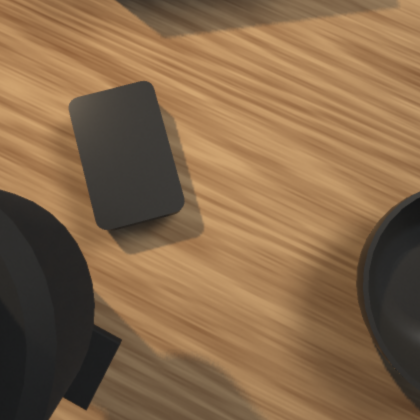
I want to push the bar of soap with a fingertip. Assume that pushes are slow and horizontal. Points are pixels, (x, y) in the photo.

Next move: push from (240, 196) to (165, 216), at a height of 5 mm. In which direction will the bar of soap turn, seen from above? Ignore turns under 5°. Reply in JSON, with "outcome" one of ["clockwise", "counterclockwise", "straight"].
{"outcome": "clockwise"}
